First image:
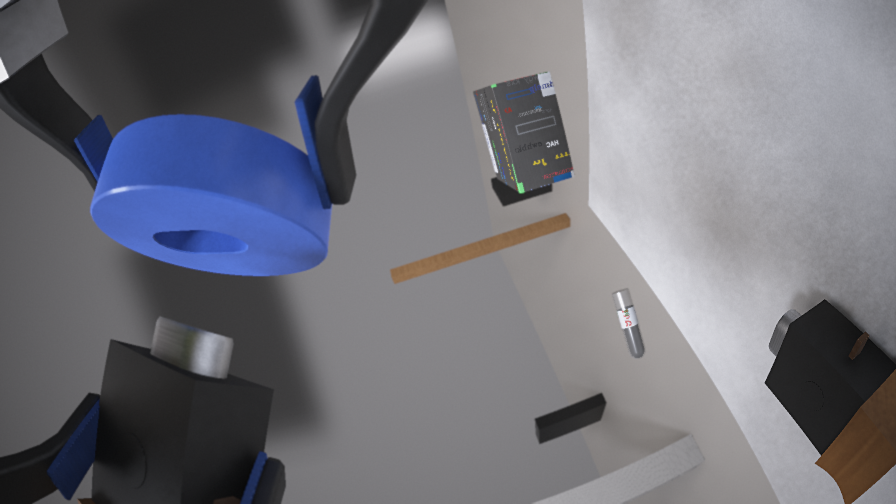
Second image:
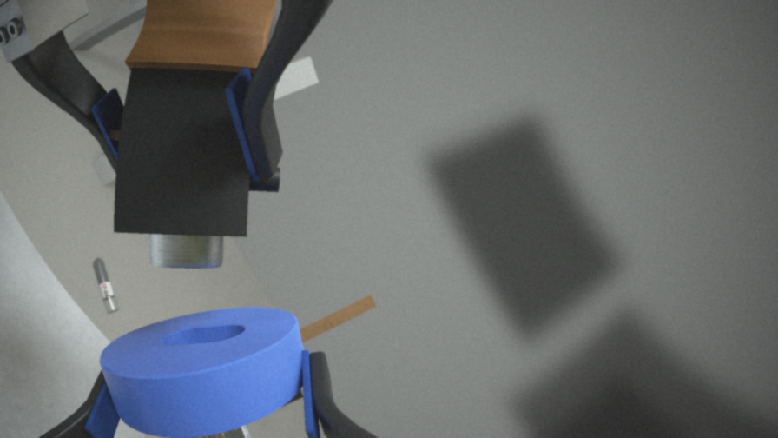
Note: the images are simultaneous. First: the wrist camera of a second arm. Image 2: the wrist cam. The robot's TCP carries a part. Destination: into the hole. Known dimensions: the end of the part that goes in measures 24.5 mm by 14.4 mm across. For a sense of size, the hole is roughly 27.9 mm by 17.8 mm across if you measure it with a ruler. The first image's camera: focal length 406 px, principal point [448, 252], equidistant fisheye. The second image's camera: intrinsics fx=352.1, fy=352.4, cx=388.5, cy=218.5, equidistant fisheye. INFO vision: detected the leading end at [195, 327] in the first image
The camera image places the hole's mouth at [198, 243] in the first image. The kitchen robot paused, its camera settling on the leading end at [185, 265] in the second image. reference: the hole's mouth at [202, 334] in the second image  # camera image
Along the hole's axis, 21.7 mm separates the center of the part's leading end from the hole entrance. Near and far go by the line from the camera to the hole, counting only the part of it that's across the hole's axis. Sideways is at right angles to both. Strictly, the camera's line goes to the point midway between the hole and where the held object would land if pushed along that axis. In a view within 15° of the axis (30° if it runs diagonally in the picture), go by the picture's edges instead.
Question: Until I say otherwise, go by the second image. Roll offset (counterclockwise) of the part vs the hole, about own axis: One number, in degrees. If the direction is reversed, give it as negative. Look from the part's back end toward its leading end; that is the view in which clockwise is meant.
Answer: 13

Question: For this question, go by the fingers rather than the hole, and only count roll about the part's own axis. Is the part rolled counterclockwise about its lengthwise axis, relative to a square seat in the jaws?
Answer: Yes

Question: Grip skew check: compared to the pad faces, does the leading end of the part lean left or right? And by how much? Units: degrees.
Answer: 0°

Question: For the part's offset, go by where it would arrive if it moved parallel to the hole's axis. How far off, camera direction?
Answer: 2 mm too far from the camera.

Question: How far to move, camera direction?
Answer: 2 mm toward the camera.

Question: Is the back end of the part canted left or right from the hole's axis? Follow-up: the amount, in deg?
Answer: 9° right

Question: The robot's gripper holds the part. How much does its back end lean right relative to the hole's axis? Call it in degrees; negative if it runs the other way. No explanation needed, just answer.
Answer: 9
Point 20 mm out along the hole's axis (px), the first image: [188, 319]
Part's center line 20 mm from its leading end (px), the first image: [180, 403]
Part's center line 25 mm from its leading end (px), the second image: [187, 182]
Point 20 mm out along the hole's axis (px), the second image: [189, 270]
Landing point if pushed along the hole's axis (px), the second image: [199, 333]
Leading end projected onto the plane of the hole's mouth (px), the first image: [206, 244]
